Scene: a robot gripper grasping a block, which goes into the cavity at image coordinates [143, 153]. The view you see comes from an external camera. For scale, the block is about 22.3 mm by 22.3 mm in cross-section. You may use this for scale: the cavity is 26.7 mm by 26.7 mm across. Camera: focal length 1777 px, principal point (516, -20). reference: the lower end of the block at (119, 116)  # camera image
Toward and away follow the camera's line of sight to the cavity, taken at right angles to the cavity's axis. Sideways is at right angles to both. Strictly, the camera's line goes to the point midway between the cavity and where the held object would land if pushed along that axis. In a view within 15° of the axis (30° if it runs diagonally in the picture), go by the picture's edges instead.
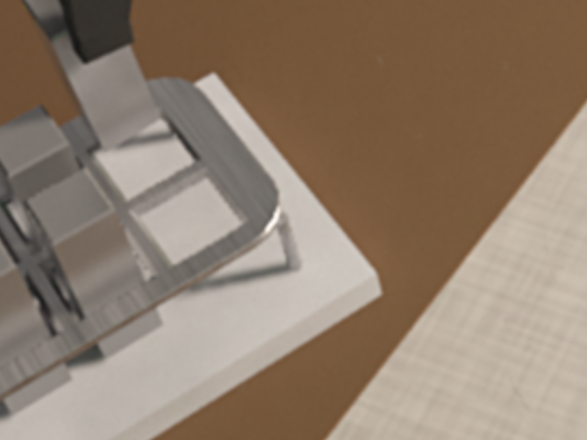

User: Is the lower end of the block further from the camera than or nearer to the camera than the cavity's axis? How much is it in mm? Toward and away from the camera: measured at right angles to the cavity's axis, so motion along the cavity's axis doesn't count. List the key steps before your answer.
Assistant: Leading end at (119, 116), cavity at (143, 153)
Gap along the axis ≈ 9.7 mm
Pushed straight in, it lands at (126, 133)
Its miss has a component of 25.0 px further from the camera
Scale that way ≈ 2.09 px/mm
Offset = 25.0 / 2.09 = 12.0 mm
Answer: further, 12.0 mm

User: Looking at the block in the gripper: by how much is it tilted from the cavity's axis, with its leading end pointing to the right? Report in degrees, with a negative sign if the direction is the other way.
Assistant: 2

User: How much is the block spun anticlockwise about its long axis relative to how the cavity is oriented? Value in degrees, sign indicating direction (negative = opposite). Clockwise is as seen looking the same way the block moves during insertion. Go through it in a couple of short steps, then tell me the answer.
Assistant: Across its leading end, its midline runs from (93, 131) to (144, 101)
Matched to the cavity, that would run from (93, 131) to (144, 101)
So it's rolled about 0°
Answer: 0

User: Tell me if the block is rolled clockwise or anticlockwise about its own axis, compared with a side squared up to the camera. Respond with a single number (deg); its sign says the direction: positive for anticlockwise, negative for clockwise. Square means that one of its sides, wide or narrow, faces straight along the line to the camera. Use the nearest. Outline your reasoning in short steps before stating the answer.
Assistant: Across its leading end, its midline runs from (93, 131) to (144, 101)
Square to the camera, that would run from (92, 128) to (146, 104)
So it's rolled about 8° anticlockwise
Answer: 8

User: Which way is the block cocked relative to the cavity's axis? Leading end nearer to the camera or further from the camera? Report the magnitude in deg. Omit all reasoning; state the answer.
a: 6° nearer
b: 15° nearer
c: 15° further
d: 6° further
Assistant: d

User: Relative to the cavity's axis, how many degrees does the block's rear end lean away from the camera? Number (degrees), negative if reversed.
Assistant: -6

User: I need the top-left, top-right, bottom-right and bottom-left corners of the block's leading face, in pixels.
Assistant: (80, 112), (131, 82), (158, 120), (107, 151)

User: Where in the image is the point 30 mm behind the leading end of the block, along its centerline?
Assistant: (96, 67)

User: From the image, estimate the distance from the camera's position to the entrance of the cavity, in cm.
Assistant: 64.1 cm

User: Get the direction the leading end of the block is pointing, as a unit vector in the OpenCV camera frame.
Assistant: [0.08, 0.61, 0.79]

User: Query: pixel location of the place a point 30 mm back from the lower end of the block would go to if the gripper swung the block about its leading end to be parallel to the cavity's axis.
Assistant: (97, 60)

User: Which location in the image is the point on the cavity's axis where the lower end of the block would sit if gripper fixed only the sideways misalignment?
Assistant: (136, 136)
